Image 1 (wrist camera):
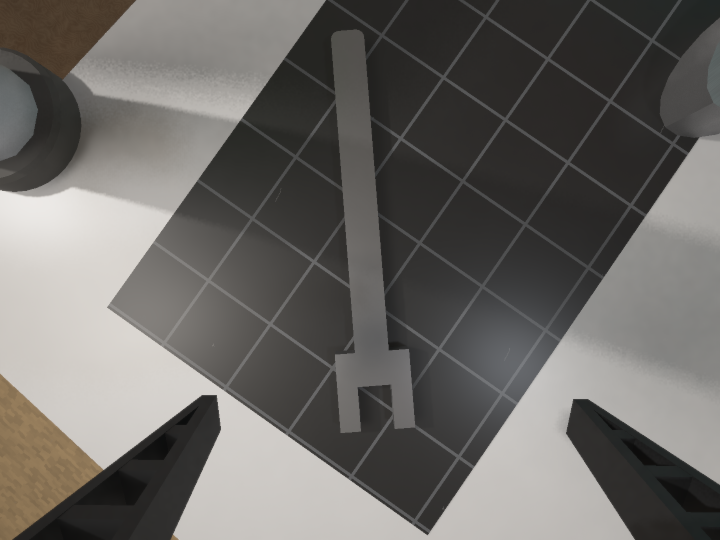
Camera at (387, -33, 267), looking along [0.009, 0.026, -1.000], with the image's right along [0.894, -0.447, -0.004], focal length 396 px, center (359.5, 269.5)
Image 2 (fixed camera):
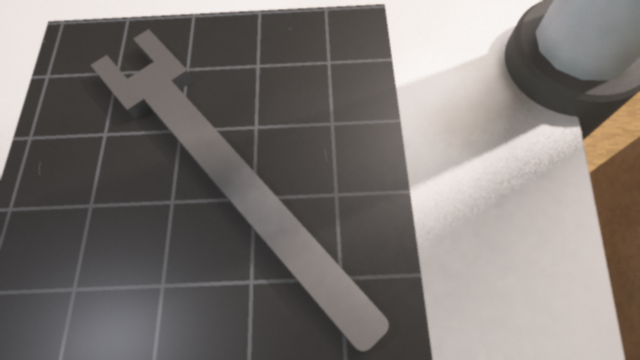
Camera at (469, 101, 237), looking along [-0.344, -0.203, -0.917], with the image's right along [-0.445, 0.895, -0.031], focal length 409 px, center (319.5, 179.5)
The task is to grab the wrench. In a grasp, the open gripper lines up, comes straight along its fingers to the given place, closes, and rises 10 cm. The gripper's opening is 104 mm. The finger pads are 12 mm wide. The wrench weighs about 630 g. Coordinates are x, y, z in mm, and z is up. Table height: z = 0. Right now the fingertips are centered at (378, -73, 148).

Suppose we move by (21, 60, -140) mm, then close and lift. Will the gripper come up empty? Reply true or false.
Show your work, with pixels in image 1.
Open fingertips: (284, 243) and (443, 245)
Their height above the table: 8 mm
Way in: clear.
The fingers overlap it by 7 mm from their tips.
Width at the pads: 22 mm
Once gripped, the pads press on it about 5° from head-on.
Weight: about 630 g
Center of mass: (363, 246)
The pads can hold that.
Answer: false

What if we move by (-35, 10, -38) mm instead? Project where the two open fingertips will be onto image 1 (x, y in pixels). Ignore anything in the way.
(162, 396) and (427, 399)

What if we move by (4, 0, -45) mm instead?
(267, 371) and (520, 374)

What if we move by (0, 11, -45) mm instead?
(246, 352) and (499, 355)

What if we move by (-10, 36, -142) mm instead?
(259, 298) and (416, 300)
